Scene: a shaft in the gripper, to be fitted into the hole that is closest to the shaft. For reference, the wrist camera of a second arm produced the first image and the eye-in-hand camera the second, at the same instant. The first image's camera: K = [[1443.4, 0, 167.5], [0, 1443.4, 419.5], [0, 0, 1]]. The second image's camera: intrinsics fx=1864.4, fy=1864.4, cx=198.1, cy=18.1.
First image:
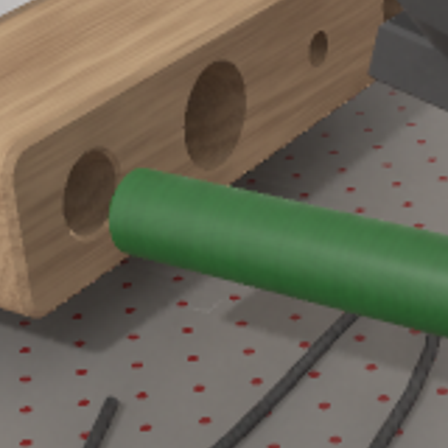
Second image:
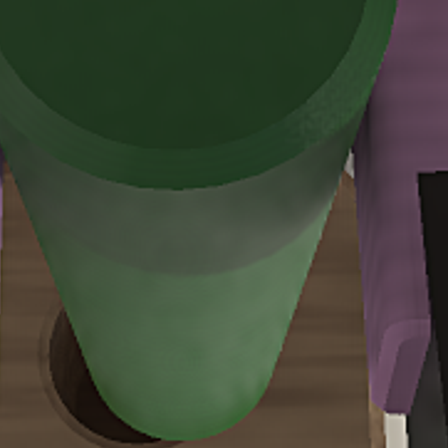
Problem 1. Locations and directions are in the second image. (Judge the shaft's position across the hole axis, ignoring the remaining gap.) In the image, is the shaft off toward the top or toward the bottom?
Bottom

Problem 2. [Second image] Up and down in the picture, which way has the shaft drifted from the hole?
Down

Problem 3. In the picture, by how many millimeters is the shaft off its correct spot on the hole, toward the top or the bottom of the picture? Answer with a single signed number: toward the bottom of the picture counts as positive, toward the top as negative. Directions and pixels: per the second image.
+1.1 mm

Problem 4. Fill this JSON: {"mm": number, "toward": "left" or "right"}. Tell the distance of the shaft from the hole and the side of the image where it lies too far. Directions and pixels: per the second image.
{"mm": 3.8, "toward": "right"}

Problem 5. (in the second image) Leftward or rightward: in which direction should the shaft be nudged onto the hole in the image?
Leftward
